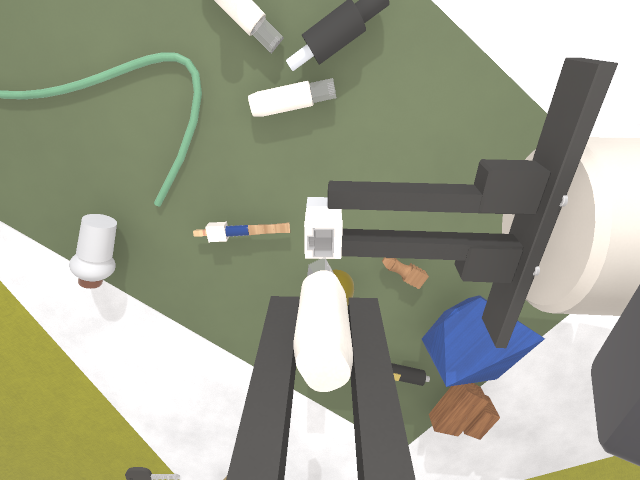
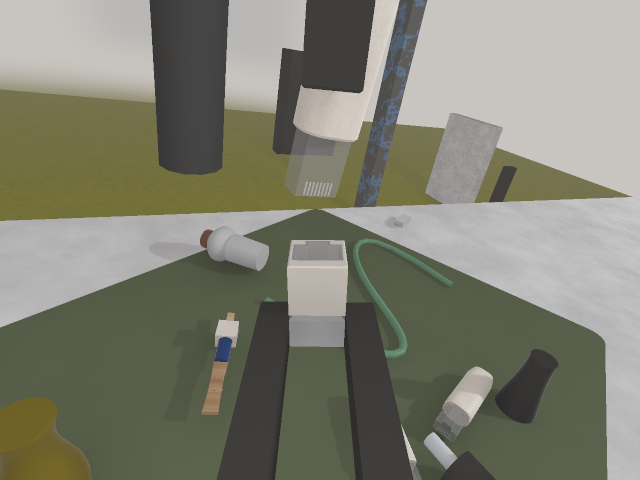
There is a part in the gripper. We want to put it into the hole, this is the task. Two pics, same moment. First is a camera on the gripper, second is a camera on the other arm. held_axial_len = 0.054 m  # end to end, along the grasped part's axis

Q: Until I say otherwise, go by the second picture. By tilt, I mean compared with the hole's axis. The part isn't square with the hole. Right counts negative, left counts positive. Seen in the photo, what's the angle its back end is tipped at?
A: -14°

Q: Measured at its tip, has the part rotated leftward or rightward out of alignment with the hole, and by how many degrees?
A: Leftward, 14°

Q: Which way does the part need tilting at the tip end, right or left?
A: Right

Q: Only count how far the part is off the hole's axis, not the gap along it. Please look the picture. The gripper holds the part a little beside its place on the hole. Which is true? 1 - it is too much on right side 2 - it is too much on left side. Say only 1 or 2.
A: 2

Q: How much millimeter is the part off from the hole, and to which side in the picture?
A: 2.2 mm to the left

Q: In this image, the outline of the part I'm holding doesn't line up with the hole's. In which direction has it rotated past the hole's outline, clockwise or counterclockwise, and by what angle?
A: Counterclockwise, 28°.
